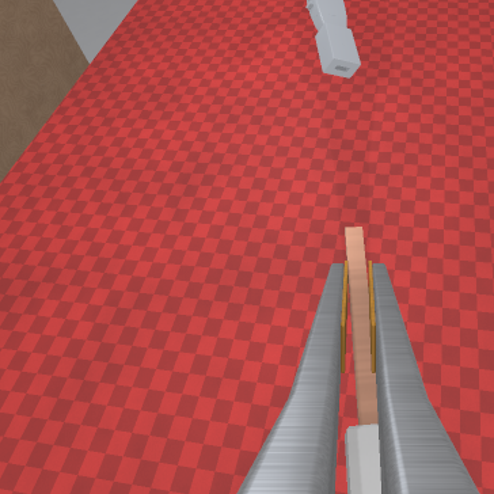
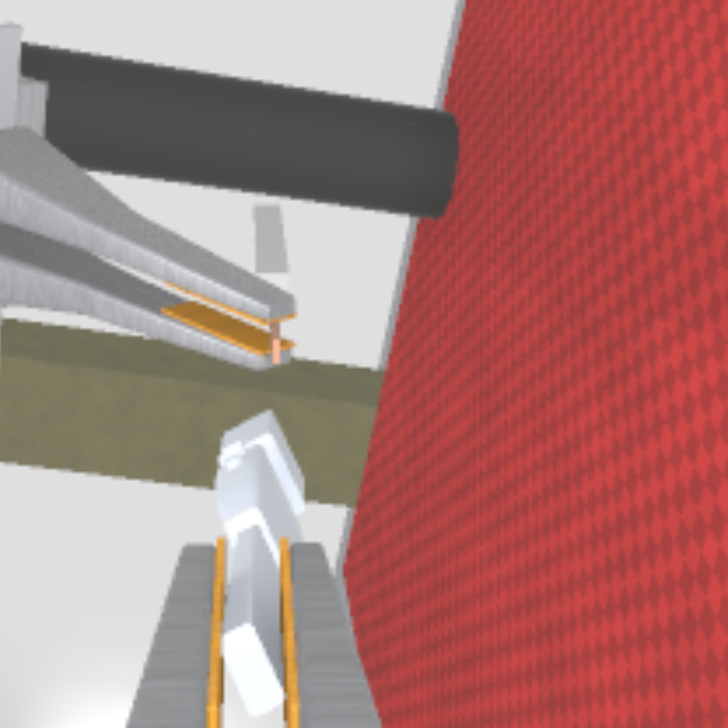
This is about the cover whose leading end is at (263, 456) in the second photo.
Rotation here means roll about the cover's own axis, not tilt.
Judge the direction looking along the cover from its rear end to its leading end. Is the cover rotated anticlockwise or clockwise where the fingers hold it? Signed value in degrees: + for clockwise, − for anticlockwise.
-26
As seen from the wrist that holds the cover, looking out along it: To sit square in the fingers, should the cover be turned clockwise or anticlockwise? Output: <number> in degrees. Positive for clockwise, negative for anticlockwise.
26
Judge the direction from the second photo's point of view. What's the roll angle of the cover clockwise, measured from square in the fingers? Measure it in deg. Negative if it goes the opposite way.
-26
